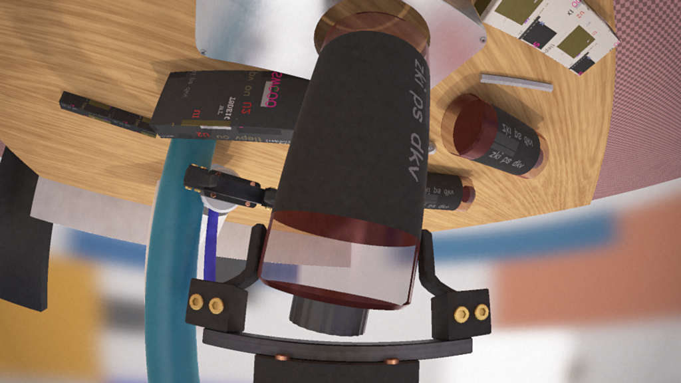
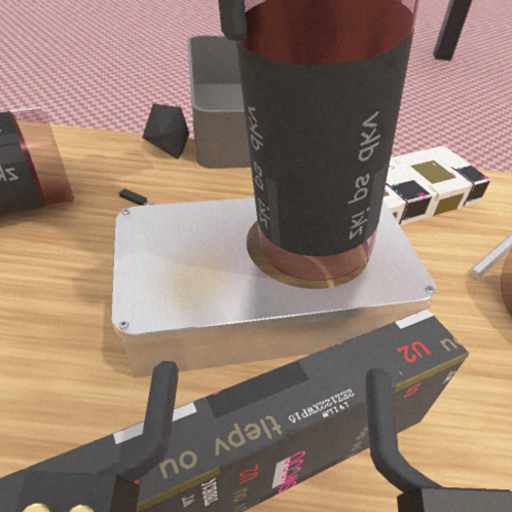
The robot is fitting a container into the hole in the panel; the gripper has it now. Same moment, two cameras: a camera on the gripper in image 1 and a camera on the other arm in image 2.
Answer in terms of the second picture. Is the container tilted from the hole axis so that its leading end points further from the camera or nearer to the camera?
Further
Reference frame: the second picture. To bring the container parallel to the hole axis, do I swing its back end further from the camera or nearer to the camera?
Further
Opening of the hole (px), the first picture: (372, 43)
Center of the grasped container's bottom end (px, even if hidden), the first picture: (376, 52)
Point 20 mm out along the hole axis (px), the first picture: (373, 68)
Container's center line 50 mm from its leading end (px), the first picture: (364, 125)
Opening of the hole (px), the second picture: (308, 243)
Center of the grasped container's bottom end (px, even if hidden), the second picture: (316, 239)
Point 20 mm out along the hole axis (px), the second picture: (313, 212)
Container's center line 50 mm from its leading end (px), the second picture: (319, 152)
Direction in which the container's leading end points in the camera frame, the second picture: [0.07, 0.59, 0.81]
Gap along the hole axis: 4 mm
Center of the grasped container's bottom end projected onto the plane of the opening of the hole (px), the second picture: (315, 245)
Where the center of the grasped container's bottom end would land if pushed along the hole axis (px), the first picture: (376, 47)
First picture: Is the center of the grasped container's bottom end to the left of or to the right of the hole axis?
Right
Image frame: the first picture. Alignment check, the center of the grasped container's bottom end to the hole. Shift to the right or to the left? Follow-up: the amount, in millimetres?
Left, 2 mm
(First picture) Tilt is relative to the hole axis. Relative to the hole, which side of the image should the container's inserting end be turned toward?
Left
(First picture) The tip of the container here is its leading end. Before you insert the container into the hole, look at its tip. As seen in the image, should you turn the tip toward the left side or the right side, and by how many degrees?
The left side, 8 degrees
